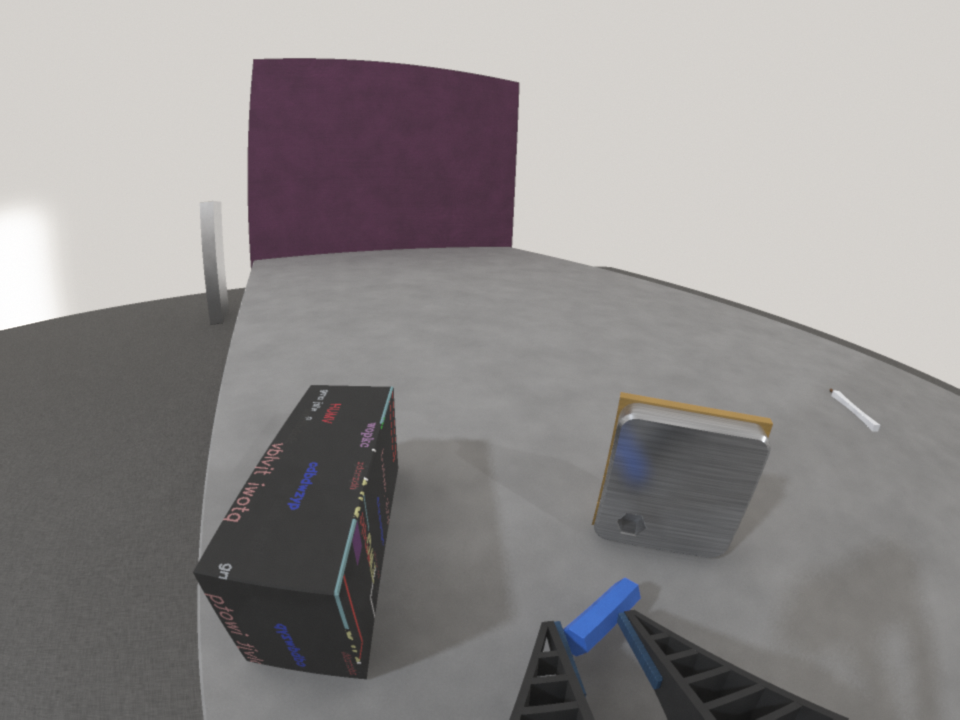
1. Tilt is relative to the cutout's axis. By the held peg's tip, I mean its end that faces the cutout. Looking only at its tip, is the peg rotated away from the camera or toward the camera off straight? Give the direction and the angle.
Away from the camera, 12°

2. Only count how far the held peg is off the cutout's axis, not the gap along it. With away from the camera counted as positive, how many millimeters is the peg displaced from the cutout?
1.6 mm

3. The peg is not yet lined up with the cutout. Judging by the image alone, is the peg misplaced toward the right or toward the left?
Toward the right

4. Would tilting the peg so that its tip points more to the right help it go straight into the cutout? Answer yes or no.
no

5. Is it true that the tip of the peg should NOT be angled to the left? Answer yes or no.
no

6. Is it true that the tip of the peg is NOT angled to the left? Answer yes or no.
yes
